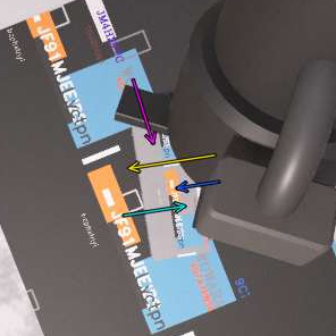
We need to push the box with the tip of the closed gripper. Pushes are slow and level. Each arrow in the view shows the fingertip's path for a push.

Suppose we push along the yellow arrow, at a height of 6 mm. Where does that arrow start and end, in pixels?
From (214, 155) to (129, 168)

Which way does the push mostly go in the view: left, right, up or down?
left

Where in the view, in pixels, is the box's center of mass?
(169, 188)

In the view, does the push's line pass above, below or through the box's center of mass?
Above it

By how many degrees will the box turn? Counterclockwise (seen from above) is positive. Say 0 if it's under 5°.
51
